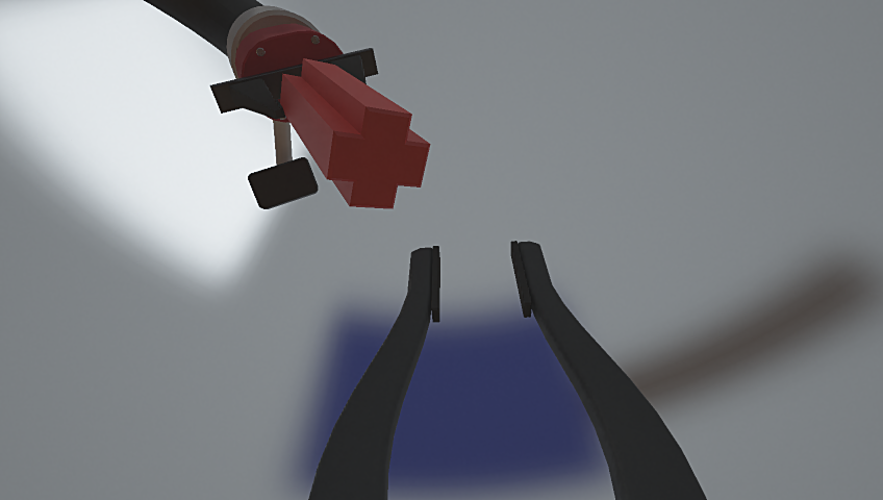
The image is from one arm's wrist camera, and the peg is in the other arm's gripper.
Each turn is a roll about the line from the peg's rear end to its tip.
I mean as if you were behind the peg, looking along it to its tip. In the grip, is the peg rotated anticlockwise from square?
yes
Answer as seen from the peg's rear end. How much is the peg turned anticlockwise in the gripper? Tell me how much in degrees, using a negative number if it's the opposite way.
+23
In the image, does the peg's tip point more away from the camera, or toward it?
toward
